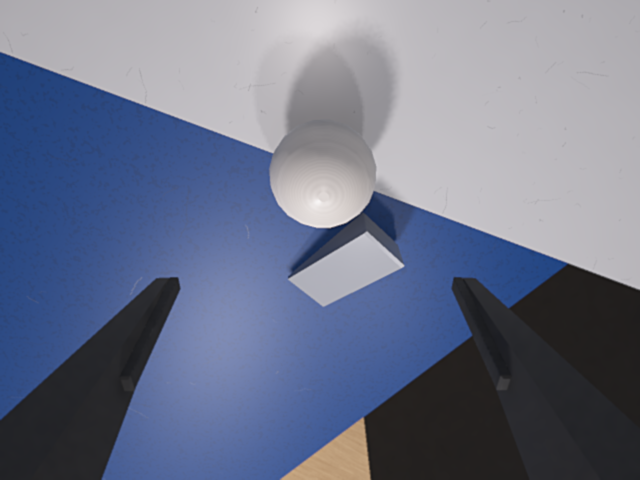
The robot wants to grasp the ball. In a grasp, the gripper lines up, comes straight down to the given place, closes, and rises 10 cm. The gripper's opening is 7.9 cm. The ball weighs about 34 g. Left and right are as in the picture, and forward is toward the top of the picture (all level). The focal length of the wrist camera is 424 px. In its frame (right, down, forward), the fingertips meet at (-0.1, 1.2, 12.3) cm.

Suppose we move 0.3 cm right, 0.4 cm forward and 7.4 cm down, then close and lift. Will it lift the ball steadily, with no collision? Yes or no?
Yes

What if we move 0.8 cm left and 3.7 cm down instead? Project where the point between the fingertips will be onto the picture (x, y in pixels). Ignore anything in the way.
(294, 221)

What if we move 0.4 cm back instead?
(316, 294)

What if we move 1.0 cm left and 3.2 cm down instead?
(288, 229)

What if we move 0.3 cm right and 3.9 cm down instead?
(324, 219)
